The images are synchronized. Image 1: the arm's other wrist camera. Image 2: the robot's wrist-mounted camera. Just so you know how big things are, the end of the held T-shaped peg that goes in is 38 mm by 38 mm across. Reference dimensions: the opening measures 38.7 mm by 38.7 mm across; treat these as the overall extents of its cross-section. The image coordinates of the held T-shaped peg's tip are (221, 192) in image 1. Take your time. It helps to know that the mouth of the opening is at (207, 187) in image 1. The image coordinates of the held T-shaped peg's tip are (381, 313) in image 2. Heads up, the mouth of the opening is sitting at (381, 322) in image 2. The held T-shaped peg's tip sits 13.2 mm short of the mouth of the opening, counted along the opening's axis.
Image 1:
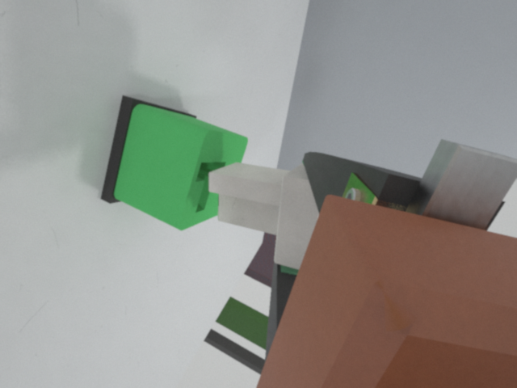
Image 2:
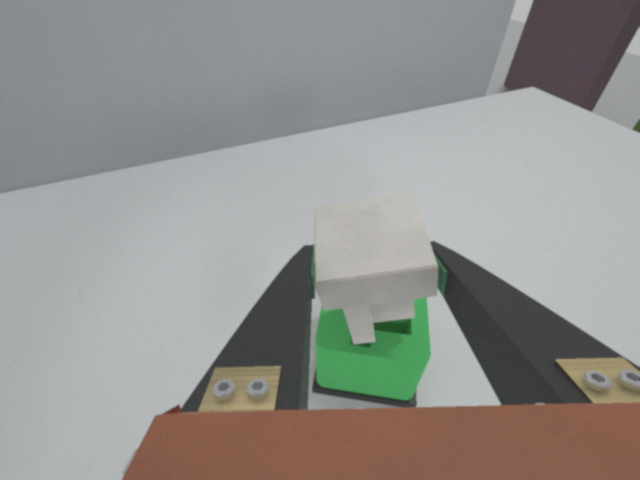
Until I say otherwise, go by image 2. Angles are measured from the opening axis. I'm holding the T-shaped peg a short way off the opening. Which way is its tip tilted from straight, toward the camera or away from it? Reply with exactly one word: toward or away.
away

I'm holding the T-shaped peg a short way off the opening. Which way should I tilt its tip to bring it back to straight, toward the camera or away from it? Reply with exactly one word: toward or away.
toward

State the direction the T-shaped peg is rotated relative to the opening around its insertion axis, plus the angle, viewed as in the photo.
counterclockwise, 9.4°

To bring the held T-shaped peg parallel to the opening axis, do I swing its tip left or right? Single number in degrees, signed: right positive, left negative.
-11.4

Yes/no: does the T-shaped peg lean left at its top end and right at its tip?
yes

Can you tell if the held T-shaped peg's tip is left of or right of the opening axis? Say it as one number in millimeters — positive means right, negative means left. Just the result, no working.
-0.9

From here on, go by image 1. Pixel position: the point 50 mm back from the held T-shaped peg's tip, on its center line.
(289, 206)

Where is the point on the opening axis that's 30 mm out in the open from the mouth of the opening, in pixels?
(243, 202)

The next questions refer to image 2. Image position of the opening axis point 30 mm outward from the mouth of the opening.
(387, 294)

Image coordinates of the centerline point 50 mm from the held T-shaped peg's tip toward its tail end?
(373, 262)

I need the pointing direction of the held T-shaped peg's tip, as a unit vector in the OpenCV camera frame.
[0.22, 0.69, 0.69]

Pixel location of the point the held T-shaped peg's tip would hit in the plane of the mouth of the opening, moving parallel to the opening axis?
(379, 325)

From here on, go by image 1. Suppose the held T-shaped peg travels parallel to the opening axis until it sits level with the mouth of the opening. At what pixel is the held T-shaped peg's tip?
(206, 185)

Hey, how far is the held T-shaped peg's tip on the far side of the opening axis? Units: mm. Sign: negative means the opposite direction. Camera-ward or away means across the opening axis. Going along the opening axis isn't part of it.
-2.7

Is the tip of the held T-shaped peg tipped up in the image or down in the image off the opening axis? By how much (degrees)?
Down, 10.5 deg

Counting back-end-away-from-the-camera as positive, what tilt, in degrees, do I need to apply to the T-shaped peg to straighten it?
6.5 degrees

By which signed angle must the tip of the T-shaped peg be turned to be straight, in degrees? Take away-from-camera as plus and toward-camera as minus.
-6.5°
